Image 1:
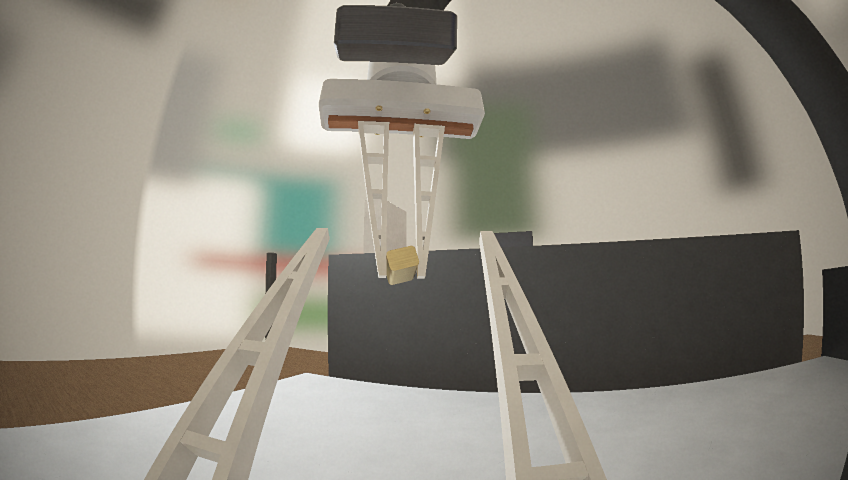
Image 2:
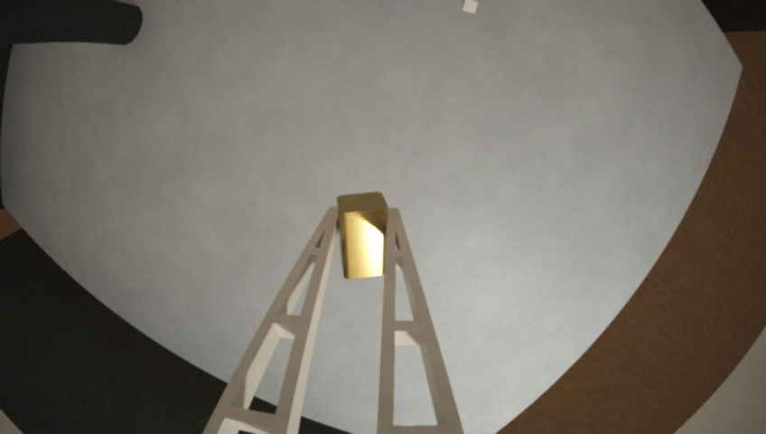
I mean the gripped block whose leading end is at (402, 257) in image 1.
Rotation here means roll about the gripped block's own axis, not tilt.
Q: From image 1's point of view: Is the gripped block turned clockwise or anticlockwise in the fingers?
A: anticlockwise
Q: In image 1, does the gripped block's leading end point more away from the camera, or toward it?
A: toward
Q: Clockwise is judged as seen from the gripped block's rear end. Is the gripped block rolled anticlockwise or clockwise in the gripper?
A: clockwise
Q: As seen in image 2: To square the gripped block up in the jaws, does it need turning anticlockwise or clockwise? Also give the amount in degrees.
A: clockwise, 14.7°
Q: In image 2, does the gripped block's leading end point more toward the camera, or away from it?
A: toward
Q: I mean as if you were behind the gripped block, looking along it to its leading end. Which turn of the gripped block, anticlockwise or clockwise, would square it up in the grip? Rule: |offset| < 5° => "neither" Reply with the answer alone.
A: anticlockwise
